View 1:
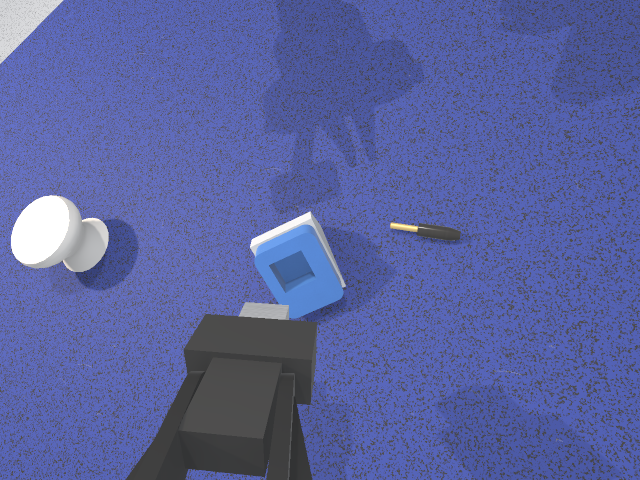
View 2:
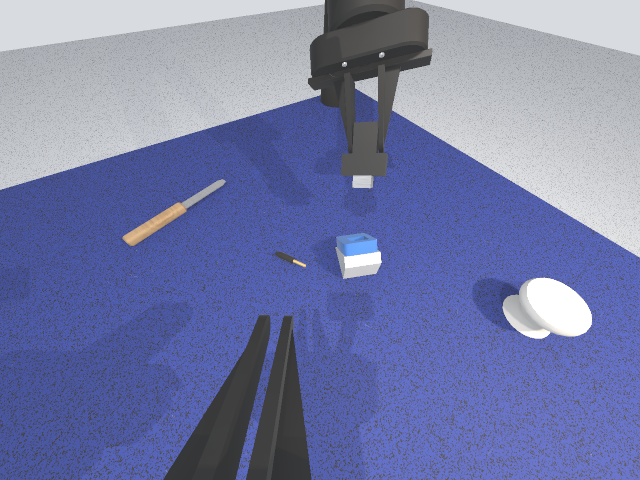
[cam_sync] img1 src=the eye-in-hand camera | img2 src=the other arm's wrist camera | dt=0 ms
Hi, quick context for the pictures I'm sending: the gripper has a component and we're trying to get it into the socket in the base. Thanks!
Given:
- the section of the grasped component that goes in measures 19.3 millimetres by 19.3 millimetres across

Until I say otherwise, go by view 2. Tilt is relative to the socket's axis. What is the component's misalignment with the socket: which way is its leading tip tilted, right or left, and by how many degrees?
Left, 9 degrees
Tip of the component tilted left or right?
Left
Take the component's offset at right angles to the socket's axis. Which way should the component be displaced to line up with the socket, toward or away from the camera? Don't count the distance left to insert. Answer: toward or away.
away
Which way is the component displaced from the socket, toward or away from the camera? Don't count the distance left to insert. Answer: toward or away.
toward
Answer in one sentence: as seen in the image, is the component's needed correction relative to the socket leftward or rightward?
Its needed correction is leftward.
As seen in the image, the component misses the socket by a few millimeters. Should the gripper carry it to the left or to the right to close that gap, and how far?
To the left, 10 mm
